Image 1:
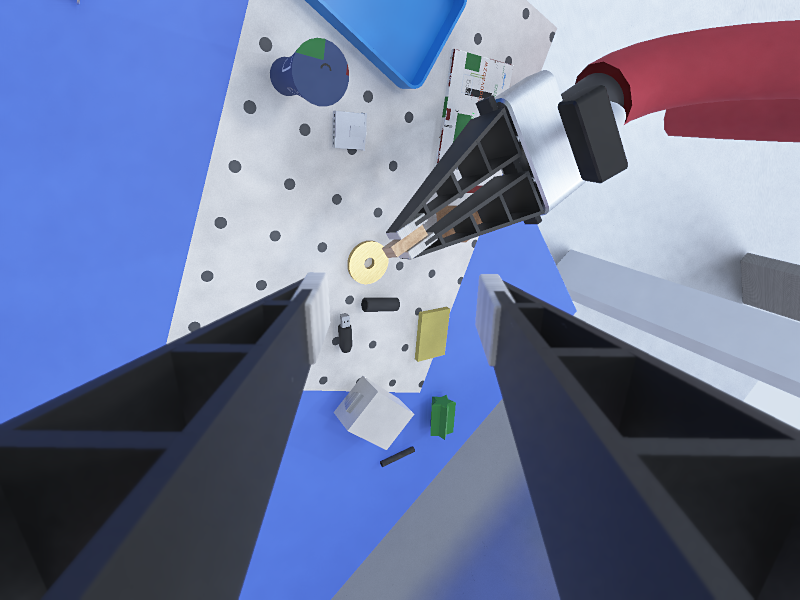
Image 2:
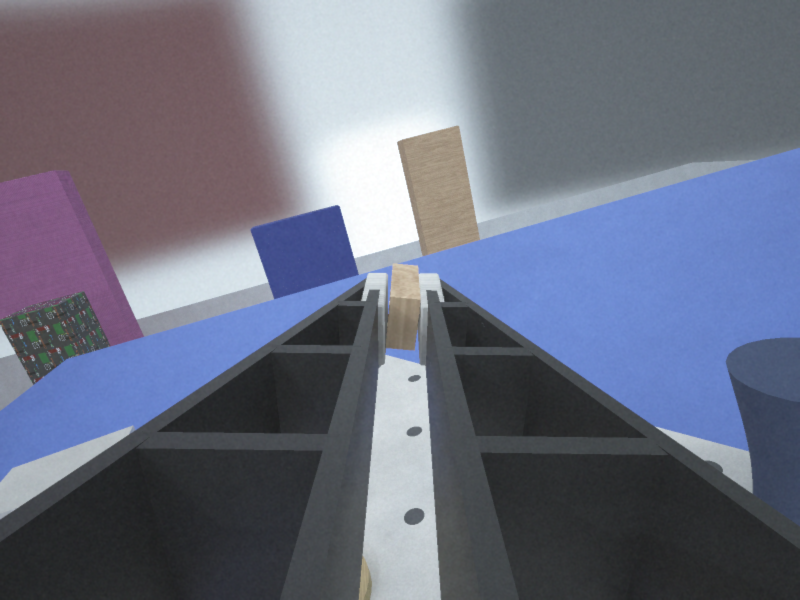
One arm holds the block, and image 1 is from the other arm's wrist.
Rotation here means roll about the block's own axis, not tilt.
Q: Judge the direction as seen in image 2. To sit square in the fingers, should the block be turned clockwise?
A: No

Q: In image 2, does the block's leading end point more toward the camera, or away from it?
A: Away
